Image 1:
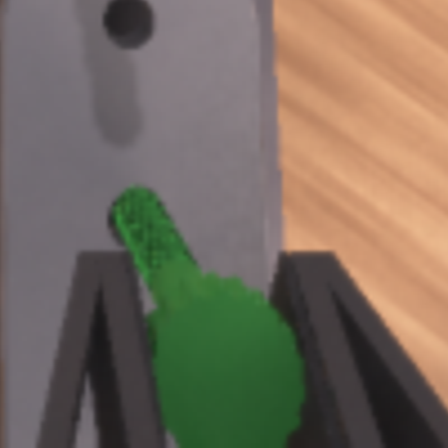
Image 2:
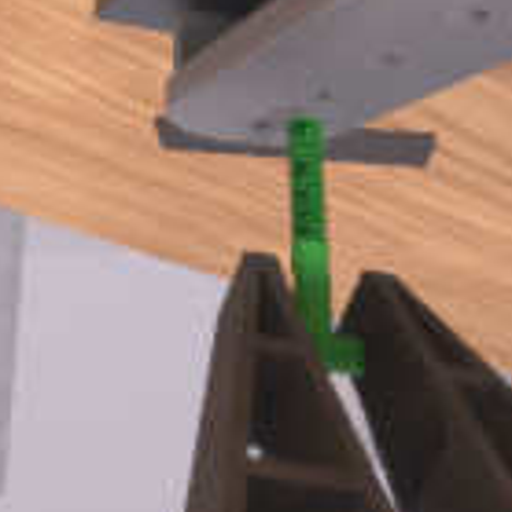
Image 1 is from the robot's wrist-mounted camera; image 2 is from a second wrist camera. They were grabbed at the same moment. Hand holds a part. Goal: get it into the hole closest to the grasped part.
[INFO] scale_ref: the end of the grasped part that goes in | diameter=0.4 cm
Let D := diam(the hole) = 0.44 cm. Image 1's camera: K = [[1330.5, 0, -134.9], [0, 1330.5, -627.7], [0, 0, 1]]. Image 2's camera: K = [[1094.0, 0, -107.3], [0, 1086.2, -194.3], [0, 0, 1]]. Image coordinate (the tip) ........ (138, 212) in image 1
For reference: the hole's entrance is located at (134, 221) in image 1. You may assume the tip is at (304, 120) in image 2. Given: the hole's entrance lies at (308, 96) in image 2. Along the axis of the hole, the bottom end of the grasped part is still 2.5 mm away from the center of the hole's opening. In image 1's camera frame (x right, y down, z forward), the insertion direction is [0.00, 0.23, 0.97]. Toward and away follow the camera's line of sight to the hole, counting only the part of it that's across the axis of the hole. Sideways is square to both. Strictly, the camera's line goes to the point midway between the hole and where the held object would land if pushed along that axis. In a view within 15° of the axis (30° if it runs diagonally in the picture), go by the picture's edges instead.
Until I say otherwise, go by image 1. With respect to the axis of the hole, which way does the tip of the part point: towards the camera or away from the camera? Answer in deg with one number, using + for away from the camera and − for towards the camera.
-1
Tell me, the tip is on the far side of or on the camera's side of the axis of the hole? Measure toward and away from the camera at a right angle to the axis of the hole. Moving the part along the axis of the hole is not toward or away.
camera's side
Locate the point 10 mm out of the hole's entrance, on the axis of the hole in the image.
(161, 274)
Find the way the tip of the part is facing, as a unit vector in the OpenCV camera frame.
[-0.01, 0.22, 0.98]
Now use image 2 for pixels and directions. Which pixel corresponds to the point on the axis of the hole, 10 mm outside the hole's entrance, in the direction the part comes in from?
(313, 185)
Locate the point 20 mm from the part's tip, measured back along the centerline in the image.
(312, 308)
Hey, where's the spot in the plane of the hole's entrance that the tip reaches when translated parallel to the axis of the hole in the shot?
(303, 99)
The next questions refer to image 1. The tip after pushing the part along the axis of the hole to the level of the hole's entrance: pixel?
(132, 200)
